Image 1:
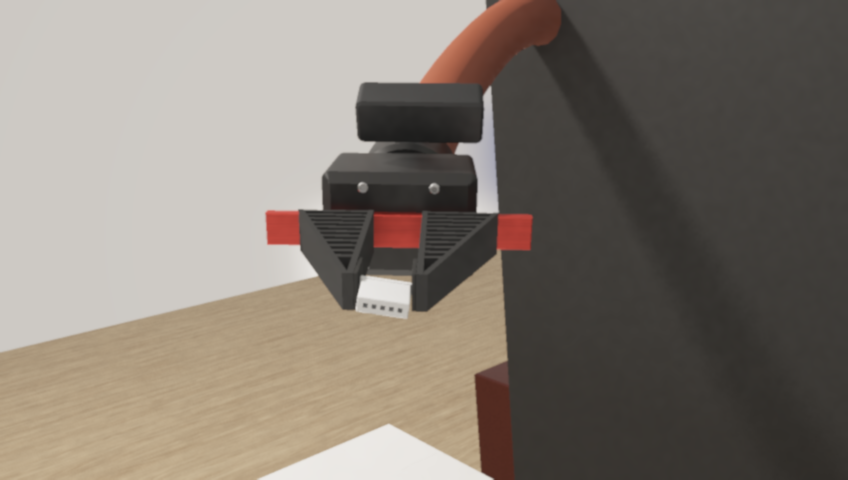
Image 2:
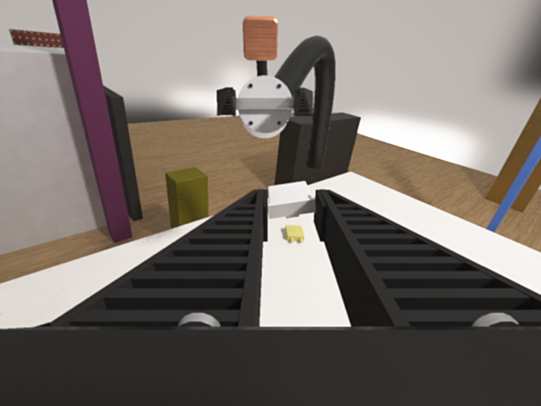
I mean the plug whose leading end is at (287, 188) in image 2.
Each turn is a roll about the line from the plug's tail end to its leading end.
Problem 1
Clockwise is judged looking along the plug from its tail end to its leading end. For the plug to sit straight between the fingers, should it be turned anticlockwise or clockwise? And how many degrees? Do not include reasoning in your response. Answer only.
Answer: 8° clockwise
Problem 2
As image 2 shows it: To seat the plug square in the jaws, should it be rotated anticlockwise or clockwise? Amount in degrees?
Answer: 8° clockwise
